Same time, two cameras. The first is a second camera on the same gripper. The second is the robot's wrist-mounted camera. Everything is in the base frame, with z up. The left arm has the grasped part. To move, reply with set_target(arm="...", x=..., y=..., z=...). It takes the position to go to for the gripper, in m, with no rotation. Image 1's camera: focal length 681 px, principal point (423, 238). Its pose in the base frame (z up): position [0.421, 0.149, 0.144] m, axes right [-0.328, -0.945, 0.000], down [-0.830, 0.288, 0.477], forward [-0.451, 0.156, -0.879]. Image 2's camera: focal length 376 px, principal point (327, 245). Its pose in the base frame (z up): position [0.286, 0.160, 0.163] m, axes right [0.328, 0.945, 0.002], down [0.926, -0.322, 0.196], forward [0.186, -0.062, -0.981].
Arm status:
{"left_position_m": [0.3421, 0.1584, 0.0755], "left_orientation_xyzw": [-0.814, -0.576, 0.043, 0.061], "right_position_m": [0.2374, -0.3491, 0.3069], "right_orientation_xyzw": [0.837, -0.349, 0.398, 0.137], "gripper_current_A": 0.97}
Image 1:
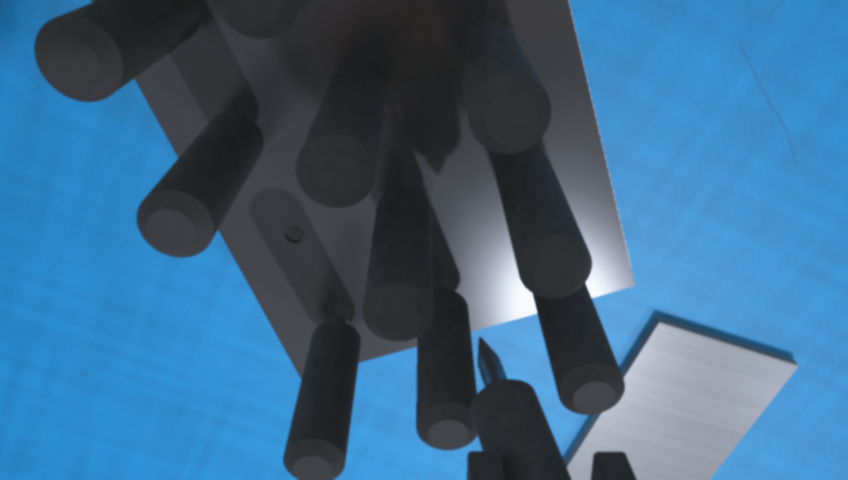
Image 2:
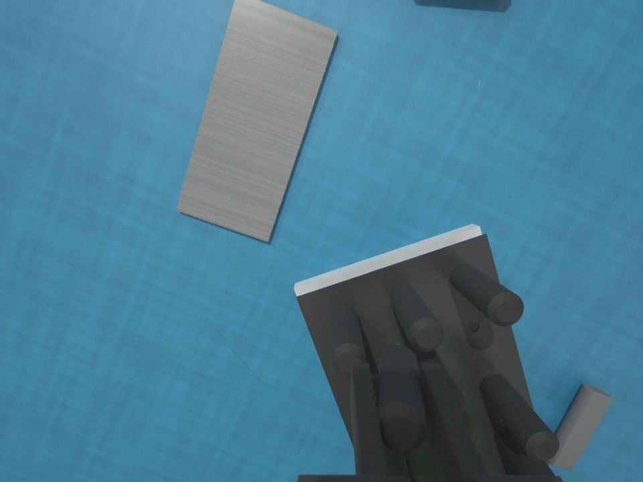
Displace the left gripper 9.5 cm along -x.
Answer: set_target(arm="left", x=0.2471, y=0.1584, z=0.0755)
